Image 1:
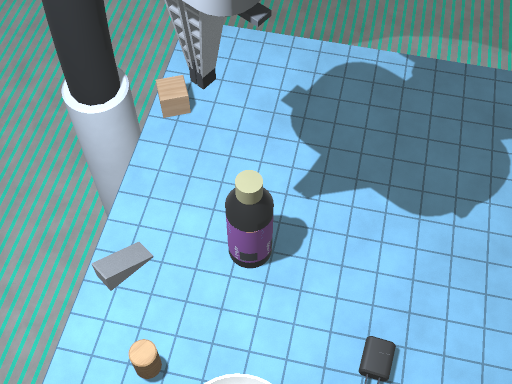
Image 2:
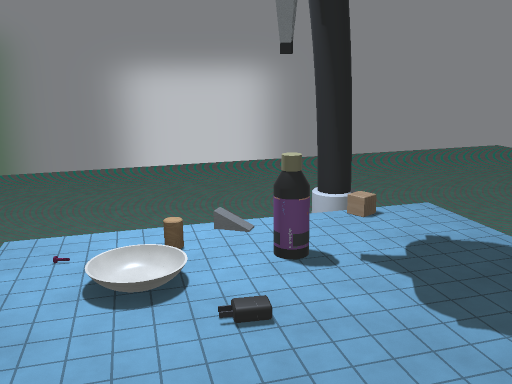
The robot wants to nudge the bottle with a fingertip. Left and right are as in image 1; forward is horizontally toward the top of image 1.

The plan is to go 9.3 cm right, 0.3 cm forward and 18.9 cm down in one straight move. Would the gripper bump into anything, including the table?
No.
